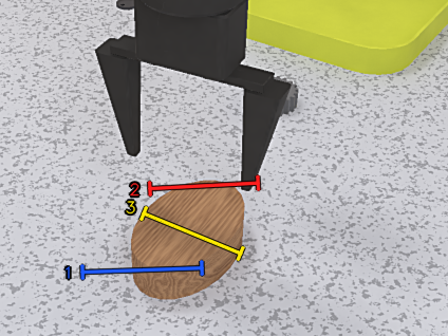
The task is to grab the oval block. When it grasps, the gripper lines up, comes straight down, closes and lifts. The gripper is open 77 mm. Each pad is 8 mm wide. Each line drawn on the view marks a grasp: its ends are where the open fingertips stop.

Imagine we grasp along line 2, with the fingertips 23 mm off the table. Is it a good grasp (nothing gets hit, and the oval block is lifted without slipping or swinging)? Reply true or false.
false
